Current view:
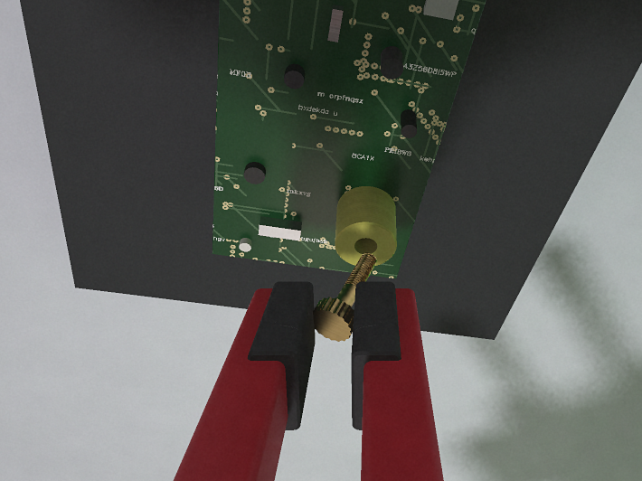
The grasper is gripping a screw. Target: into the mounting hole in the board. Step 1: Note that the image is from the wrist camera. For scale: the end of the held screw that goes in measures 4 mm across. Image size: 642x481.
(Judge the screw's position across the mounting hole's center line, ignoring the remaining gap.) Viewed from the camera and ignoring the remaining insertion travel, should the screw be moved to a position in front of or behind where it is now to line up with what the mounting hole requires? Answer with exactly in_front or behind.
behind
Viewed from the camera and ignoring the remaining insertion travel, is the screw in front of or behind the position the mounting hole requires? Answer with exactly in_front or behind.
in_front
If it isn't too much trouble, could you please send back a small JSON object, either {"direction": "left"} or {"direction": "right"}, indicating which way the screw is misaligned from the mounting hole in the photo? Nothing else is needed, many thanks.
{"direction": "right"}
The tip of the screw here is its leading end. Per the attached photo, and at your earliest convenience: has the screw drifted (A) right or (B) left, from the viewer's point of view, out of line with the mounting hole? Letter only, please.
A
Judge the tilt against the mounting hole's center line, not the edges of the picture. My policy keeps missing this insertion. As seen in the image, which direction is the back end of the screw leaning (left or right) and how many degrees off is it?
Left, 22 degrees
